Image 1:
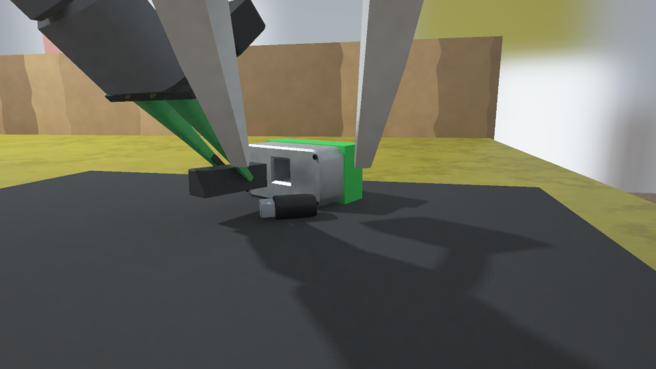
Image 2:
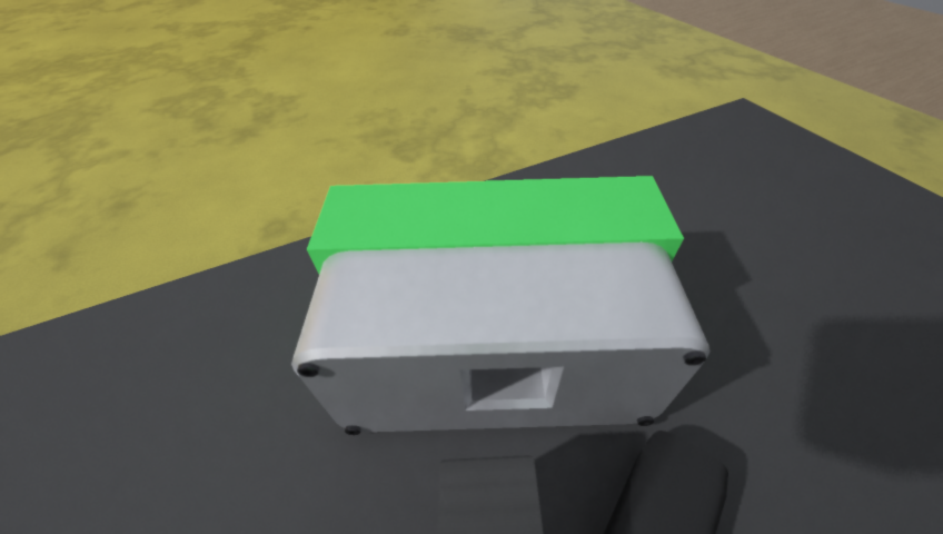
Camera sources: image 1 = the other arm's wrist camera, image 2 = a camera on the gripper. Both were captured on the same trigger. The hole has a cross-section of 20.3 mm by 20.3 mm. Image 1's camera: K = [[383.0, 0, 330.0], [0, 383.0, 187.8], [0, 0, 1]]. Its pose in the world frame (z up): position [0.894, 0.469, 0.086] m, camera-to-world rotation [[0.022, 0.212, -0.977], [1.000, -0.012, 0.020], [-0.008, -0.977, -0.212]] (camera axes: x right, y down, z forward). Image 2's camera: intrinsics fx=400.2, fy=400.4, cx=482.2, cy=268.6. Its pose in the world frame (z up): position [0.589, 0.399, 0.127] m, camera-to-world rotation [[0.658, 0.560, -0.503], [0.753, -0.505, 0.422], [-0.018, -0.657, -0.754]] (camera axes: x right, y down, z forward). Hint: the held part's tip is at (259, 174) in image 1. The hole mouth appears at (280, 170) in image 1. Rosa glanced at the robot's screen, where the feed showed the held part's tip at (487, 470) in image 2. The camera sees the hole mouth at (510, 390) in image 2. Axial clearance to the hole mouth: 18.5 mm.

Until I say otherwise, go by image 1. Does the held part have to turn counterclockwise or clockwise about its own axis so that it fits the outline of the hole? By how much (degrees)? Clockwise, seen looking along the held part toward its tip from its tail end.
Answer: 0 deg

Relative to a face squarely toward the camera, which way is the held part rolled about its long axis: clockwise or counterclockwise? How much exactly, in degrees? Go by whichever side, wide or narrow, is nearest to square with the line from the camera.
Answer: clockwise, 11 deg

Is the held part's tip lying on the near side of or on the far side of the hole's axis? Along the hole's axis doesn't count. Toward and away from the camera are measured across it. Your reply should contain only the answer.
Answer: far side

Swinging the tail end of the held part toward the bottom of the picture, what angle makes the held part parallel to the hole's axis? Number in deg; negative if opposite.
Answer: 2

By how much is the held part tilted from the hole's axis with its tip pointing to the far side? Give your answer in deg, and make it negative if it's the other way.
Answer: 1
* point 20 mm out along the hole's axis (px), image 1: (263, 174)
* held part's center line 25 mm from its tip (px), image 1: (236, 177)
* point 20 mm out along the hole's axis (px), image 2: (516, 475)
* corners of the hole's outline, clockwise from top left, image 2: (468, 373), (554, 370), (545, 405), (471, 407)
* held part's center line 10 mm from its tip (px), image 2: (489, 521)
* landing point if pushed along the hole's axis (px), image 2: (484, 392)
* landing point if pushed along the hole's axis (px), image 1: (275, 171)
